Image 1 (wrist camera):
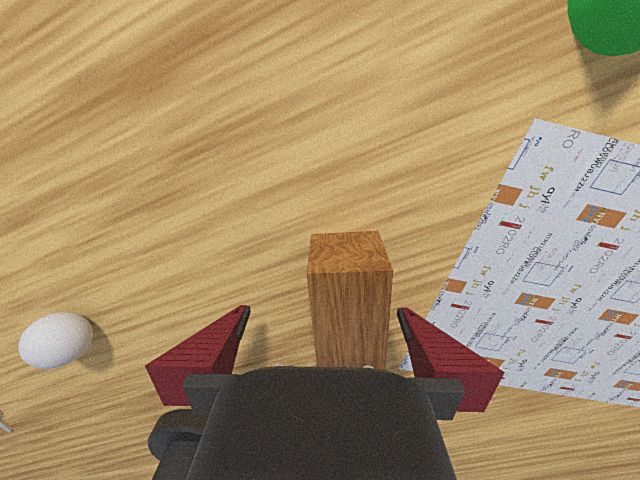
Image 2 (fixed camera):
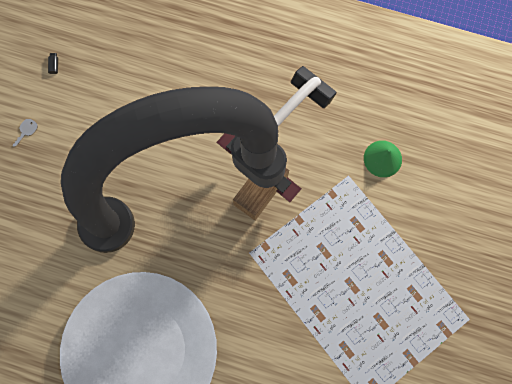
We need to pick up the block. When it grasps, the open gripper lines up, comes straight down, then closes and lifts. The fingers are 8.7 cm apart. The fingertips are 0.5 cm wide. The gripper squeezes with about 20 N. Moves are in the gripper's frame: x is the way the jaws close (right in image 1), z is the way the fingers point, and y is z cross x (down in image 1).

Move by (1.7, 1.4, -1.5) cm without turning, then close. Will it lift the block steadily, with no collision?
No

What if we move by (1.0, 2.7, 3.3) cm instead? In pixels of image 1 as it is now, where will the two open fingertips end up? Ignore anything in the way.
(279, 305) and (395, 306)

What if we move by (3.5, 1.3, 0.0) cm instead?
(309, 325) and (451, 327)

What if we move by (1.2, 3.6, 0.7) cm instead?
(277, 341) and (404, 343)

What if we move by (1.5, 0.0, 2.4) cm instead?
(281, 283) and (410, 285)

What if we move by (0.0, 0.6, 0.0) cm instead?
(251, 316) and (395, 318)

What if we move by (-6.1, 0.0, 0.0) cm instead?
(149, 306) and (293, 309)
